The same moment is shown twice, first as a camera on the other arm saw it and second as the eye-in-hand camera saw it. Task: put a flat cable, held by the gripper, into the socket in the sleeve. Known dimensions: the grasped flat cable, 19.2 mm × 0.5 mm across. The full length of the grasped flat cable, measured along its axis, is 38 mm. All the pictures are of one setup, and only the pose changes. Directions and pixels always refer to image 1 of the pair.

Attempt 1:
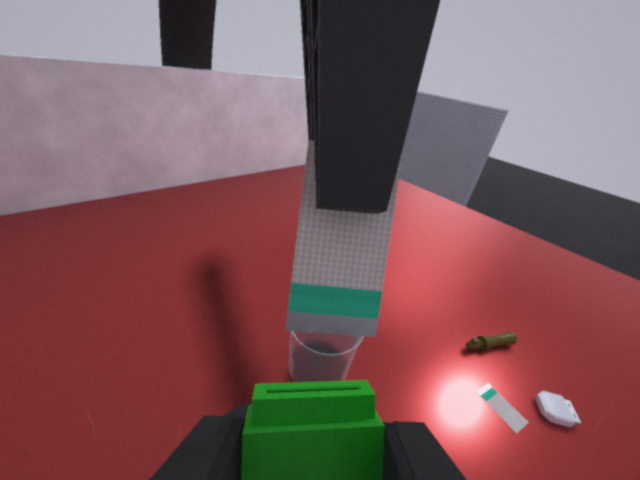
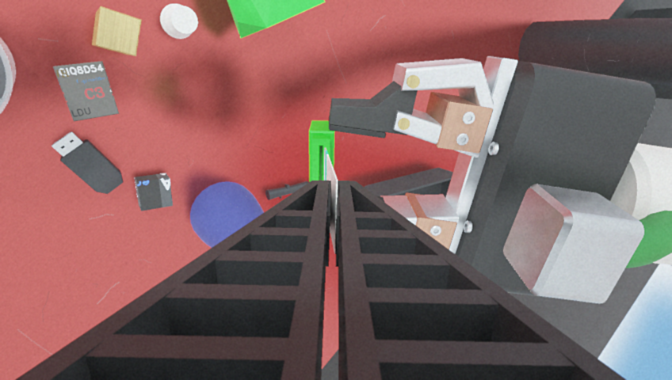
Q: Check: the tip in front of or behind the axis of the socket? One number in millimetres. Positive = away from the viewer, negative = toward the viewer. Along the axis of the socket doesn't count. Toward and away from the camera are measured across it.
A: -1

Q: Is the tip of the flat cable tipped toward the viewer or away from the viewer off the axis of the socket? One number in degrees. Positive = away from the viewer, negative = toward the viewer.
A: 4.9

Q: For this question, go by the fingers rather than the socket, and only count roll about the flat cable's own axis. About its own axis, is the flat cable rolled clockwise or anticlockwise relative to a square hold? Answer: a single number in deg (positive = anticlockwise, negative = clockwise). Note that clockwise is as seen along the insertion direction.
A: 0.3
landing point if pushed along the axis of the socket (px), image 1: (329, 392)
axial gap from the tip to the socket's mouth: 12 mm

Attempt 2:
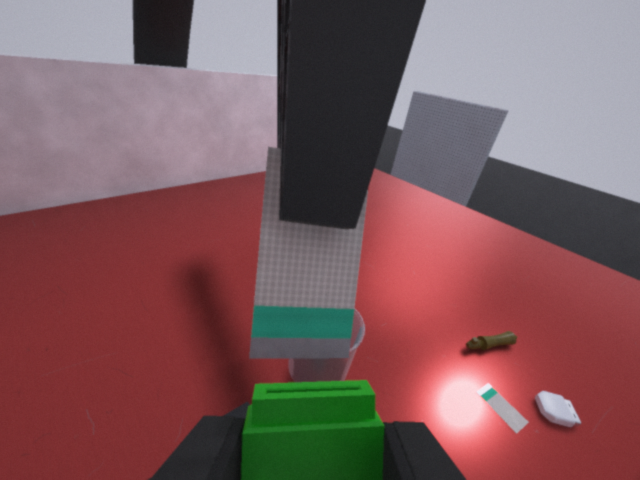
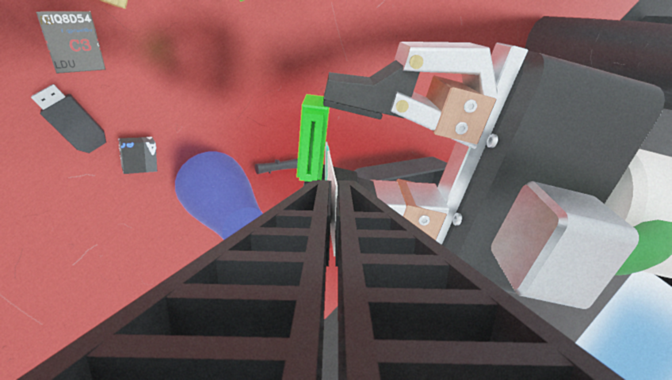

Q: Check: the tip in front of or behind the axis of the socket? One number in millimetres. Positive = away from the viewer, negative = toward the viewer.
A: -6

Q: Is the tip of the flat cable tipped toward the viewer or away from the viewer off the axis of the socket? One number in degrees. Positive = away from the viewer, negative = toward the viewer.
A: 5.1

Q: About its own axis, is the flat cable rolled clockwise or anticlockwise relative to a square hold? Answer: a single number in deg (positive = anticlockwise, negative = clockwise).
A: 0.2
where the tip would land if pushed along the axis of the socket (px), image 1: (299, 405)
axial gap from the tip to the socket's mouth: 9 mm

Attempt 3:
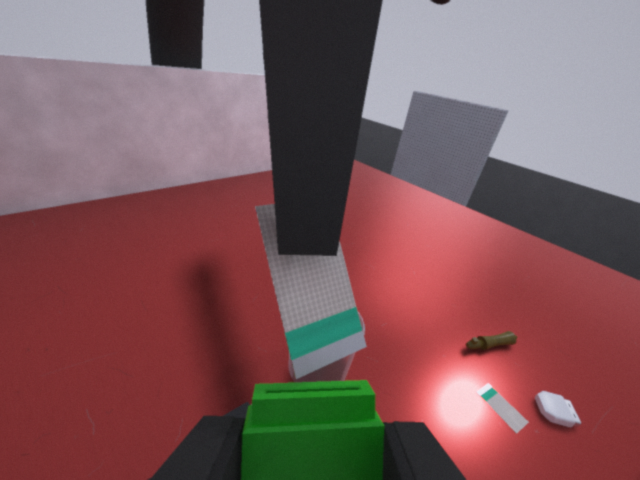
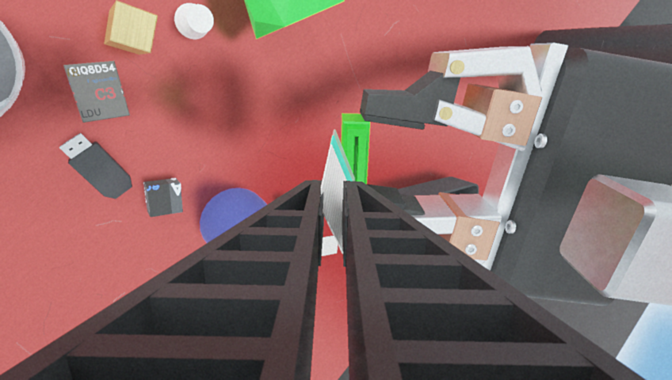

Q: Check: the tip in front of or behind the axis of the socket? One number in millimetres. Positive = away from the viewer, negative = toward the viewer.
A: 5

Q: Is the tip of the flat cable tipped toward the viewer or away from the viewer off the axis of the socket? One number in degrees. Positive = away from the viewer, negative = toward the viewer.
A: -2.8

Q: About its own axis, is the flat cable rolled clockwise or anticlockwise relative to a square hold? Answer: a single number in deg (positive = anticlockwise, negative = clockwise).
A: 21.8
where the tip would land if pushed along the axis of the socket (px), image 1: (332, 379)
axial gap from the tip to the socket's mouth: 4 mm

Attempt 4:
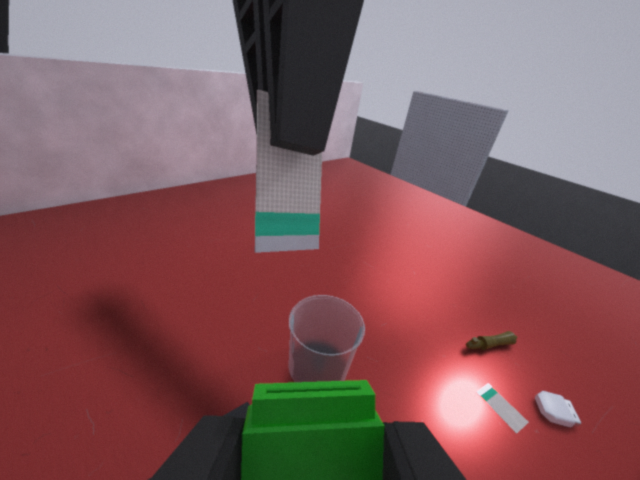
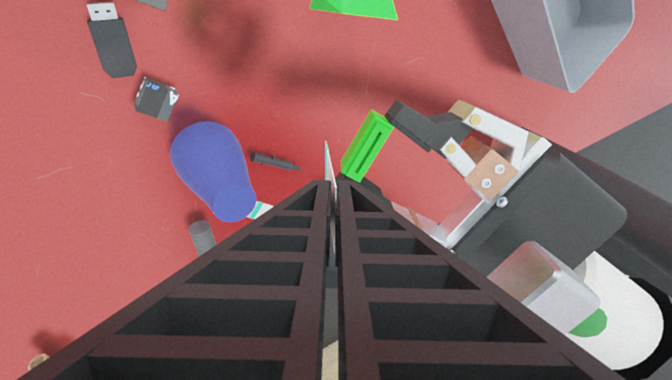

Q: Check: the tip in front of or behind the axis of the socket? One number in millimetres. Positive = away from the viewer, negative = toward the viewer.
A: 15

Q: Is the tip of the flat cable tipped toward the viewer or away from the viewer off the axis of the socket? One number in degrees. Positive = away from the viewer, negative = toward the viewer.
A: 6.0

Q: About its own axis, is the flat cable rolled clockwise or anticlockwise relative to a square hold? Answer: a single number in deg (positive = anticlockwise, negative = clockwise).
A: 1.3
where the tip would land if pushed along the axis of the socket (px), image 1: (285, 359)
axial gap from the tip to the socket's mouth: 29 mm

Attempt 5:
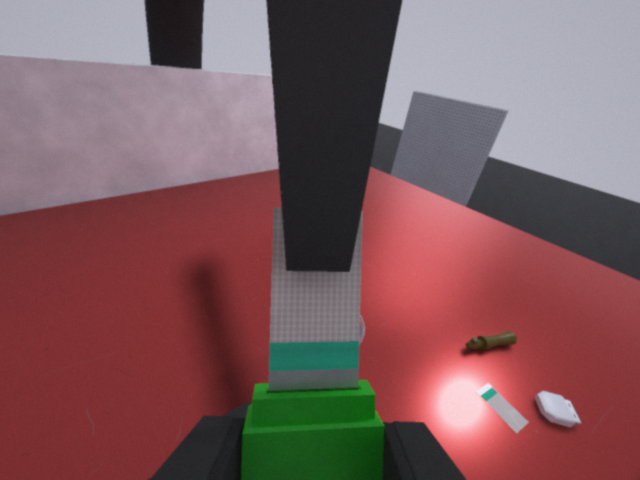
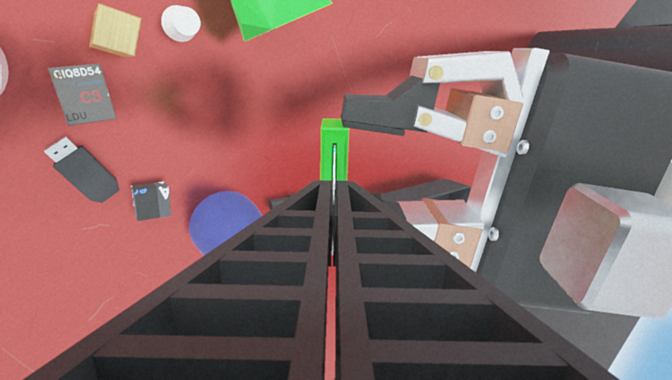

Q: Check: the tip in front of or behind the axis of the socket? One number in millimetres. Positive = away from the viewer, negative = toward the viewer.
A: 0

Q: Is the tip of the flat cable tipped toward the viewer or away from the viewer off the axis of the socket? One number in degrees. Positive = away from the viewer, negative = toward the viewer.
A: 0.0

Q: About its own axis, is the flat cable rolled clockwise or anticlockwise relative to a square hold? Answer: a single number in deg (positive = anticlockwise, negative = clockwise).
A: 0.0
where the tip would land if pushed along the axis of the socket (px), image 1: (313, 389)
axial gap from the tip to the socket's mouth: 0 mm

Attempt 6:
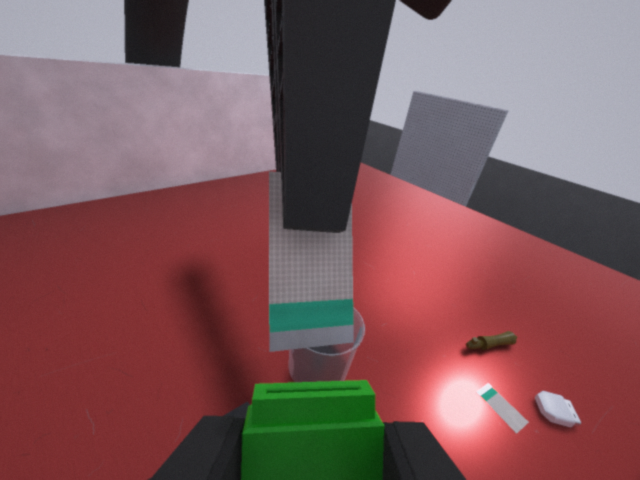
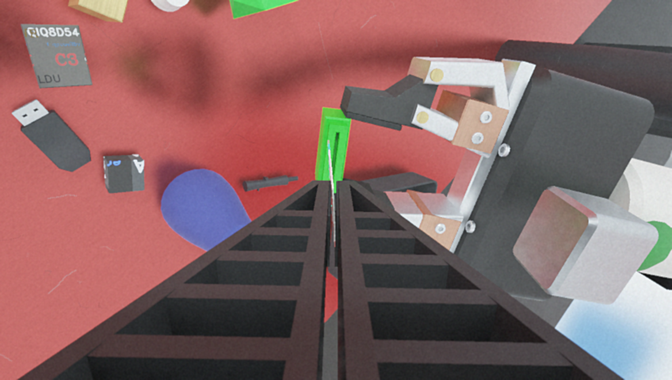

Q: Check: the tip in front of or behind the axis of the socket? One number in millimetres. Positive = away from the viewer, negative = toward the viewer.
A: 2

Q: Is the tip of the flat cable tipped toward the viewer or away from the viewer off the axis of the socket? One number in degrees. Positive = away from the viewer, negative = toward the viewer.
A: -1.4

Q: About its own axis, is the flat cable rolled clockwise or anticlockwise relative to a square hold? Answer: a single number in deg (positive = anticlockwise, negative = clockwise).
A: 3.7
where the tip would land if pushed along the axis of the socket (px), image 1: (312, 384)
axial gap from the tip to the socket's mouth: 8 mm
